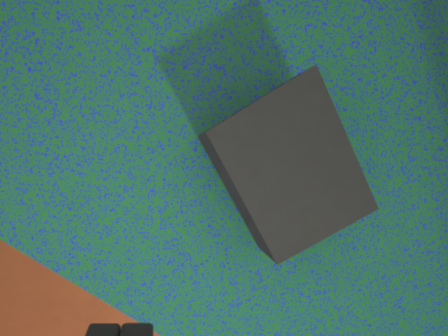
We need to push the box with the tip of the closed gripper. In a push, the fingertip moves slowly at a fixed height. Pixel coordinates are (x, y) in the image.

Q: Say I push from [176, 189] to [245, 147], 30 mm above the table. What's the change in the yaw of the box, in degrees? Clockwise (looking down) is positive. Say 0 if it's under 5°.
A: 21
